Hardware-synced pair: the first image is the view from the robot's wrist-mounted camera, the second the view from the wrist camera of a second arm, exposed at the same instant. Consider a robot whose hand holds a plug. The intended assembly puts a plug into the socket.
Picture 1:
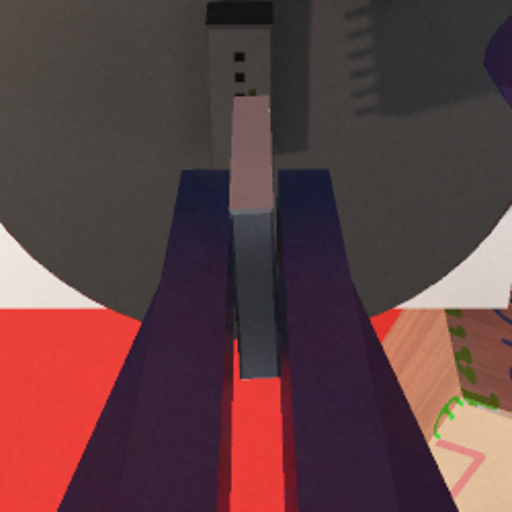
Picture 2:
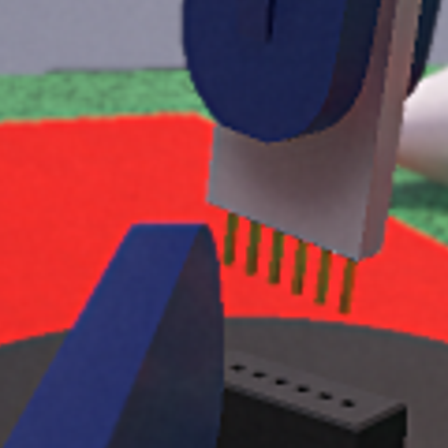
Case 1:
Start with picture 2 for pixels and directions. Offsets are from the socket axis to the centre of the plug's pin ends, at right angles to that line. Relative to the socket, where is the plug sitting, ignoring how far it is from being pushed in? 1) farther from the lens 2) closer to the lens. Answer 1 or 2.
2
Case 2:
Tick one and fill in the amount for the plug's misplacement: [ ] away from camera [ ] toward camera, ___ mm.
Toward camera, 2 mm
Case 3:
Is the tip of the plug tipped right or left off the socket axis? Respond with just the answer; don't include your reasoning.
Left
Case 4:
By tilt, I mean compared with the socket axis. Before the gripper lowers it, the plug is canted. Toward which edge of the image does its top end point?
Right
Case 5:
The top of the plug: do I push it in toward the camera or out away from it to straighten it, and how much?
Out away from the camera, 5 degrees
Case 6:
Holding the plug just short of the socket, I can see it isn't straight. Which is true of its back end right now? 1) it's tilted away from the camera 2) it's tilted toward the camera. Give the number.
2
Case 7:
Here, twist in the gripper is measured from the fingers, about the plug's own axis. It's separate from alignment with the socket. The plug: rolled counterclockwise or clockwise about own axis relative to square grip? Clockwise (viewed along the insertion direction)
Counterclockwise
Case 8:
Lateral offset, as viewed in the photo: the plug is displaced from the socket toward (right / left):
Left
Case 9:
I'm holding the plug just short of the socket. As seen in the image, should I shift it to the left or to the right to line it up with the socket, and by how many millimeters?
To the right, 1 mm
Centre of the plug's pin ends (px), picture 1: (255, 148)
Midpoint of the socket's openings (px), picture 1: (240, 108)
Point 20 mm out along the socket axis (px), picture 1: (236, 203)
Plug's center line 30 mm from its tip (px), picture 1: (255, 289)
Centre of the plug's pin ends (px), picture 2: (284, 288)
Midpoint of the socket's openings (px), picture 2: (291, 385)
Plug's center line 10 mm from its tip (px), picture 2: (298, 180)
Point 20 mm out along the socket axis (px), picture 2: (299, 167)
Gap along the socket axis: 10 mm
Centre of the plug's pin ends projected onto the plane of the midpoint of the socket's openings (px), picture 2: (281, 391)
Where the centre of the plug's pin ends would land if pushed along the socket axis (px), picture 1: (255, 106)
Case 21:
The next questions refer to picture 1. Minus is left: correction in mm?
-2 mm
